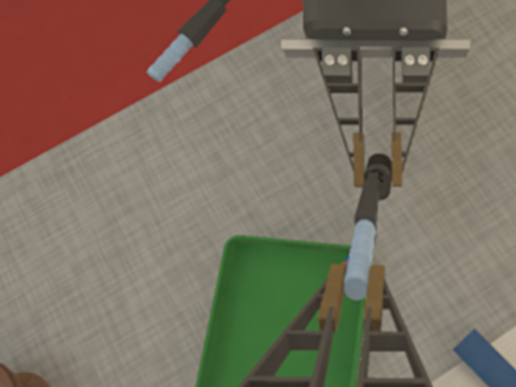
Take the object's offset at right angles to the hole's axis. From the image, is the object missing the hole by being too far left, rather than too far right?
Yes
